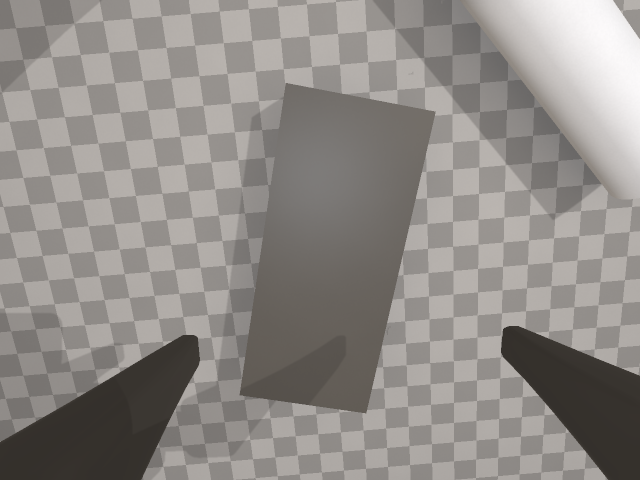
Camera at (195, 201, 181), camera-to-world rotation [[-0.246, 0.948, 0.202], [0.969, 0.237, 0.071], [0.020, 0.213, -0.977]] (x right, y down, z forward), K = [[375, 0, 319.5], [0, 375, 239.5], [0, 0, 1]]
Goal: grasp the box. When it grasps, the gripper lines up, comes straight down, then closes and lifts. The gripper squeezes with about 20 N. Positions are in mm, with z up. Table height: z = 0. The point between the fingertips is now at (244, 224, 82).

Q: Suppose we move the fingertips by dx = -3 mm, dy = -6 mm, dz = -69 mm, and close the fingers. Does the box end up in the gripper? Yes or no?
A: Yes

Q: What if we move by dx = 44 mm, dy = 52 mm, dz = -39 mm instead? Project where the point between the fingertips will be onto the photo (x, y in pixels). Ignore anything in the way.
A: (432, 420)

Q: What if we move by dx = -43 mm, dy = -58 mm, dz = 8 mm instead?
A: (164, 142)
